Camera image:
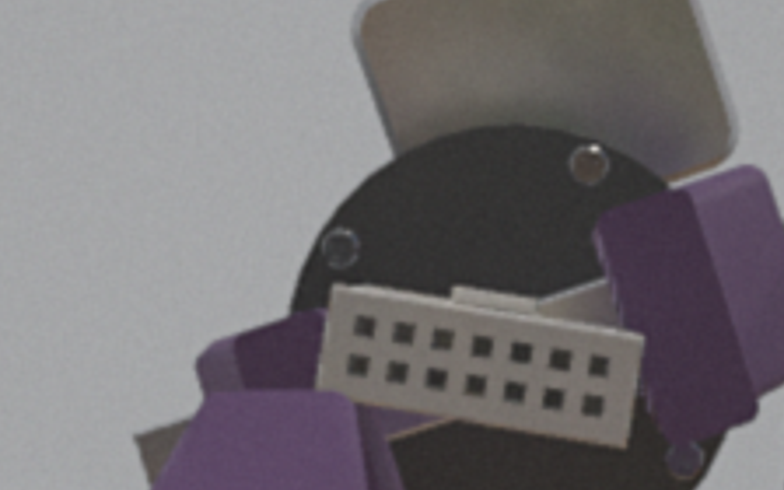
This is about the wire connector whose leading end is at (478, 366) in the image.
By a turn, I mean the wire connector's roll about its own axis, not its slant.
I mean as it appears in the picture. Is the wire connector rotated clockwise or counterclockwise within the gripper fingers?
clockwise
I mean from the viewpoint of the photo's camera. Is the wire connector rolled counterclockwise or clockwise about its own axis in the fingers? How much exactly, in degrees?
clockwise, 28 degrees
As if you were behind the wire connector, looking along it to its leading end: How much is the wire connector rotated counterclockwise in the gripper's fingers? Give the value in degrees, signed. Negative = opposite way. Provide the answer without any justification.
28
